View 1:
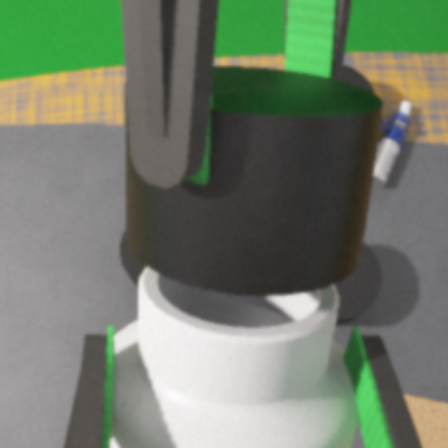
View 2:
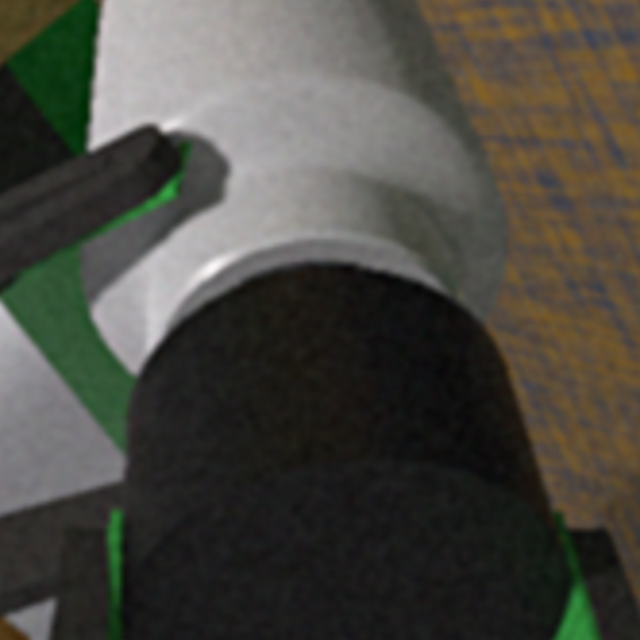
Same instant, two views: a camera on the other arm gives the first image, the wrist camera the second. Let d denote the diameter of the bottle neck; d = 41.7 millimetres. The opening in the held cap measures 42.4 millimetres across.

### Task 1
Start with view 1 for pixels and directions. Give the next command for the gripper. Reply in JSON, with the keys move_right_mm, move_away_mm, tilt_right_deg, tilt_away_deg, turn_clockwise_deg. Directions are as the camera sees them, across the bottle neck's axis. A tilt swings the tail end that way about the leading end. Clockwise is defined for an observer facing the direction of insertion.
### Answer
{"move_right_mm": 0.0, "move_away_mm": 0.0, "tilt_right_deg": 0, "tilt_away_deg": 0, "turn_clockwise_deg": 0}
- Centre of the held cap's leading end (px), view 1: (243, 238)
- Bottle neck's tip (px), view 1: (239, 283)
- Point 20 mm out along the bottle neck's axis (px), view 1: (247, 192)
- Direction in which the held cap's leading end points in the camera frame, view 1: [0.00, 0.86, 0.51]
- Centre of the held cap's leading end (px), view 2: (321, 425)
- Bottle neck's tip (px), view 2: (313, 371)
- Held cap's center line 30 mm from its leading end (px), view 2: (347, 619)
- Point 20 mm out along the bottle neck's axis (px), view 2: (329, 483)
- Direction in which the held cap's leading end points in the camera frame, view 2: [0.02, -0.67, 0.74]
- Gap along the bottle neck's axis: 10.1 mm
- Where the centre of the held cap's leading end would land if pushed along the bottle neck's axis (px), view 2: (313, 371)
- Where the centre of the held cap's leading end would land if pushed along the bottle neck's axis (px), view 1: (239, 283)
